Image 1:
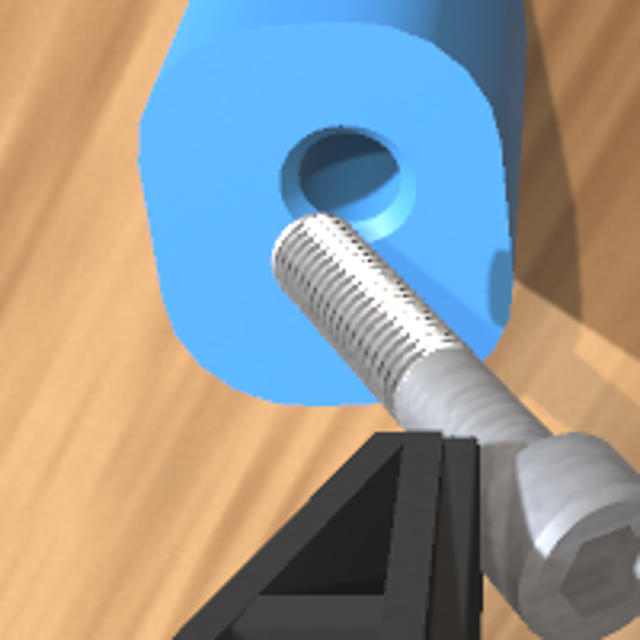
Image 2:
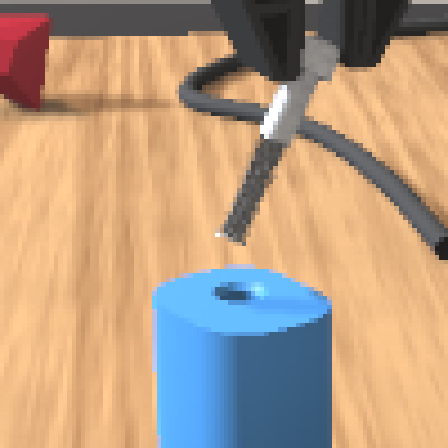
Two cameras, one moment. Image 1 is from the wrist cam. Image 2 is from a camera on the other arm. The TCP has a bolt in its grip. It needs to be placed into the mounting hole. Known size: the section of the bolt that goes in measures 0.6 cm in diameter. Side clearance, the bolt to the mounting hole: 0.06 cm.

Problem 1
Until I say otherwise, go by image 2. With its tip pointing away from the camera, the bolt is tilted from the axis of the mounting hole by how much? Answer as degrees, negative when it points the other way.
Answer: -18

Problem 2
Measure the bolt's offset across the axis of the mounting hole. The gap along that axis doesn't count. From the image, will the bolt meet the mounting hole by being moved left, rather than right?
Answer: No

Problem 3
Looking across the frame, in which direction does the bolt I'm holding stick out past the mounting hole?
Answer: To the left.

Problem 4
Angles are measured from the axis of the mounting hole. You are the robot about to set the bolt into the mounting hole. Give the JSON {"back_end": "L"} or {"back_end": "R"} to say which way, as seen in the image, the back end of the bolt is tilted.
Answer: {"back_end": "R"}
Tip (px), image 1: (311, 252)
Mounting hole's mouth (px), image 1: (347, 185)
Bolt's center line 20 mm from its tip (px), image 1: (451, 403)
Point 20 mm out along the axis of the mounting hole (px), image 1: (312, 352)
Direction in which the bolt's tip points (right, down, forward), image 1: [-0.50, -0.33, 0.80]
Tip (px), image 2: (230, 240)
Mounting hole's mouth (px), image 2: (239, 291)
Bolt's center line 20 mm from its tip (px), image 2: (277, 132)
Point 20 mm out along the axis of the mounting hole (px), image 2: (237, 180)
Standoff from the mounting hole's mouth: 9.5 mm
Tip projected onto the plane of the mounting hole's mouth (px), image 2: (231, 292)
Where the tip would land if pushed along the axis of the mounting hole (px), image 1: (328, 179)

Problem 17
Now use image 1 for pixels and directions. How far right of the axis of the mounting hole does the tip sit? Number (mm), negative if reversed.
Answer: -1.4

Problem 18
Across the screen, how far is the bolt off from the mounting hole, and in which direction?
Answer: 1.4 mm to the left
